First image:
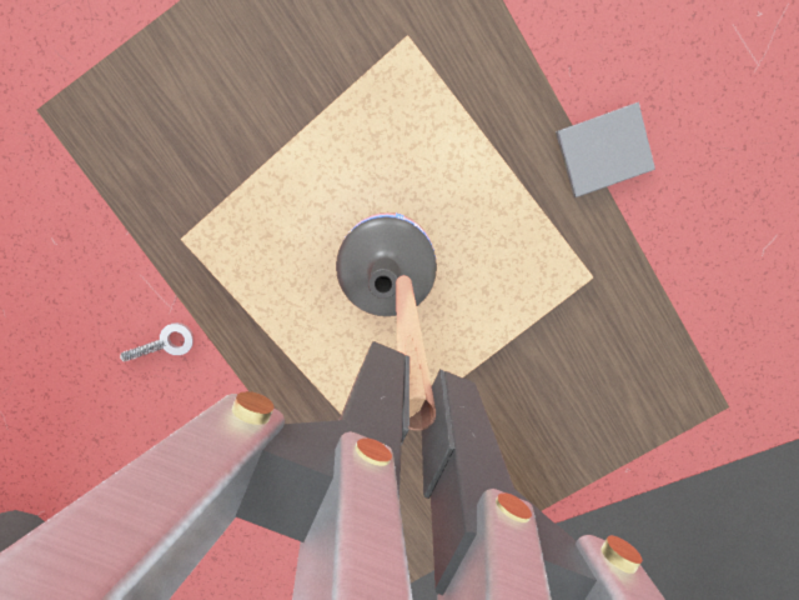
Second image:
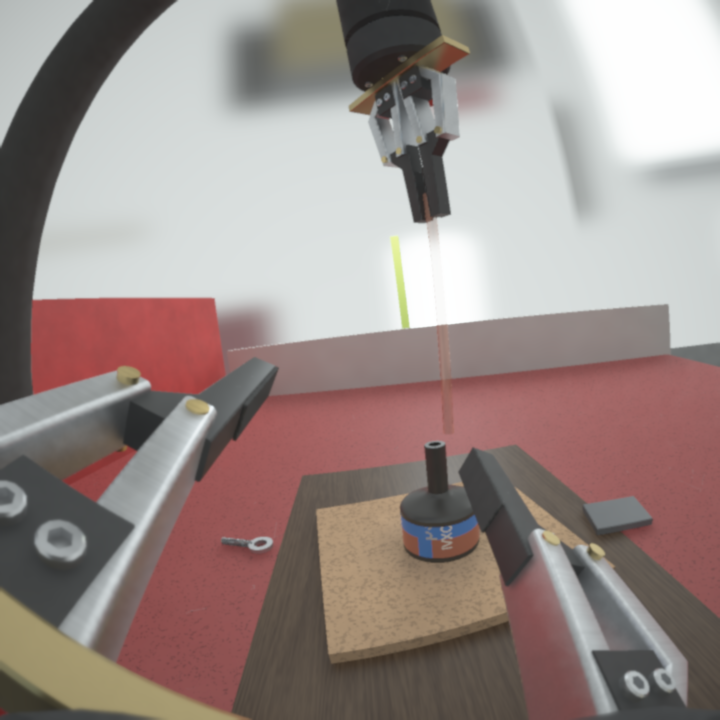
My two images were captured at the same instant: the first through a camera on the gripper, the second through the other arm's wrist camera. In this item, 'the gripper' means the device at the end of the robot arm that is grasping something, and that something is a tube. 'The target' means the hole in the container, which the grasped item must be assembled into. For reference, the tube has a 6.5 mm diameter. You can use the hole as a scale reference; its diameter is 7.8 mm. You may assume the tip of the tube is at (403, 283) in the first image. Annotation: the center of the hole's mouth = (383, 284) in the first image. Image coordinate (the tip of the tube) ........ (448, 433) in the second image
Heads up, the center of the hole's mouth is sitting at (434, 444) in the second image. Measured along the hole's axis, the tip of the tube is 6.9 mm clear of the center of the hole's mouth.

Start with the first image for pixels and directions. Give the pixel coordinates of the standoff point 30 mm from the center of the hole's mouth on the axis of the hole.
(380, 300)
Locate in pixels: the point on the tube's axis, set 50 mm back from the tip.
(406, 307)
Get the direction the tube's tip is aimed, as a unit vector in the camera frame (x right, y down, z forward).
[-0.01, -0.19, 0.98]
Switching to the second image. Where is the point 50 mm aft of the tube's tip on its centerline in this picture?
(443, 349)
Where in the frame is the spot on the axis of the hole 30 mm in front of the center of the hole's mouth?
(430, 396)
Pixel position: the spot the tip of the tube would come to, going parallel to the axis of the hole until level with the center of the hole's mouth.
(449, 443)
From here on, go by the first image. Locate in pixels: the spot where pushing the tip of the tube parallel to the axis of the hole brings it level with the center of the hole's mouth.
(403, 280)
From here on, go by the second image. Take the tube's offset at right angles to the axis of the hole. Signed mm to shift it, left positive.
8.9 mm
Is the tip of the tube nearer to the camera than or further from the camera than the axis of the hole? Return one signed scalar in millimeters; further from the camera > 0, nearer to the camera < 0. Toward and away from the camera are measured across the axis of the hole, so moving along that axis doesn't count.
-1.7
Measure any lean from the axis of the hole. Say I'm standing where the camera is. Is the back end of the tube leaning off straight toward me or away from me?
Away
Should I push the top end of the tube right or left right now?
Left
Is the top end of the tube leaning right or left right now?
Right
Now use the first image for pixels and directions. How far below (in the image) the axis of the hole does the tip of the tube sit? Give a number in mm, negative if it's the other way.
-1.8
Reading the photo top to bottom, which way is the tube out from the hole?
Toward the top
